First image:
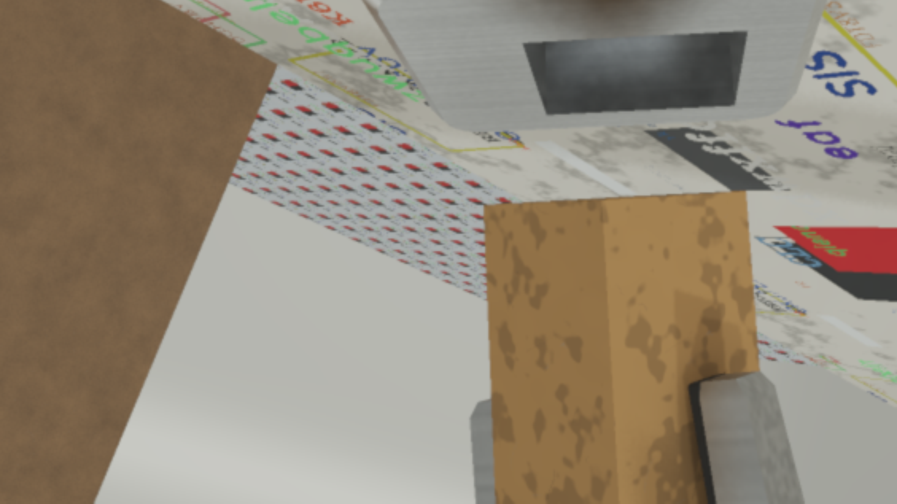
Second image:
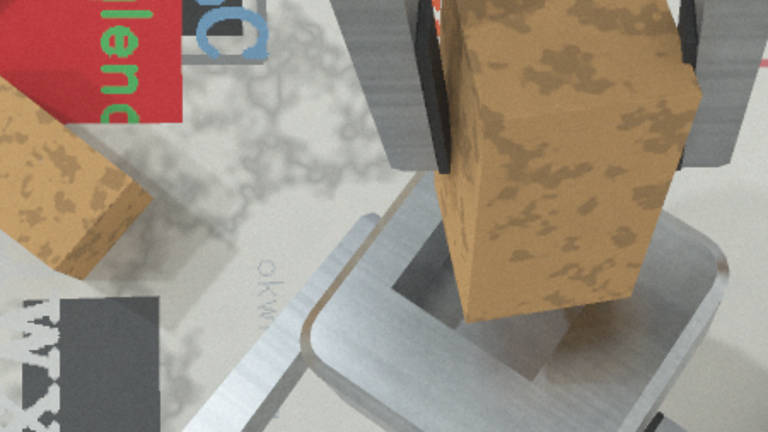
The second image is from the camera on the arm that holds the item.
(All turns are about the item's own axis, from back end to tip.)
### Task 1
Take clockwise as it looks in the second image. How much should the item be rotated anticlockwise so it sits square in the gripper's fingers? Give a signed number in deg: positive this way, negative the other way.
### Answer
-14

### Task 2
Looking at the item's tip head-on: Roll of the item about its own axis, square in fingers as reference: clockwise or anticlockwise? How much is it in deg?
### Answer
Clockwise, 14°

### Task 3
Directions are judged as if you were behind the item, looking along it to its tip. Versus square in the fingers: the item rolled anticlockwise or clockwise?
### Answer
Anticlockwise
